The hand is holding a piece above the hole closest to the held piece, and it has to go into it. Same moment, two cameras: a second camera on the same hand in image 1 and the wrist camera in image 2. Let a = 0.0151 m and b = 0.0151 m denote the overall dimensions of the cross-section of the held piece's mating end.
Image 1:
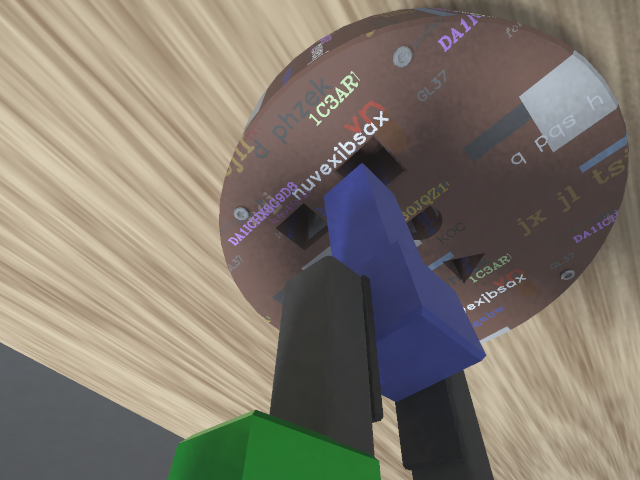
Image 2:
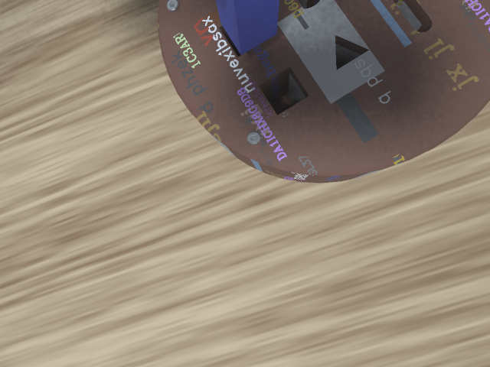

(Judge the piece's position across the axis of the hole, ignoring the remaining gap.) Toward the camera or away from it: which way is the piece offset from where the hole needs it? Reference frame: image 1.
Away
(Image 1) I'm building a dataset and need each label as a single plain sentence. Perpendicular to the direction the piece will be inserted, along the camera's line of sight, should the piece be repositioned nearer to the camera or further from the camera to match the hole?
It should be repositioned nearer to the camera.
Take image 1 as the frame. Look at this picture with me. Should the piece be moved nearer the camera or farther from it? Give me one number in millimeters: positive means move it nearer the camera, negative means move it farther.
+2 mm
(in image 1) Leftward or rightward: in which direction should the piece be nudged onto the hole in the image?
Rightward
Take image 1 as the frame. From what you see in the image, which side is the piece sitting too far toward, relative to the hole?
The left
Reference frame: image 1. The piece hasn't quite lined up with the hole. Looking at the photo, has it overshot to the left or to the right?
It has overshot to the left.
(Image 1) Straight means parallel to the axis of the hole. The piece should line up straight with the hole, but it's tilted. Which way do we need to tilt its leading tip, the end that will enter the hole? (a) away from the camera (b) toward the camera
a
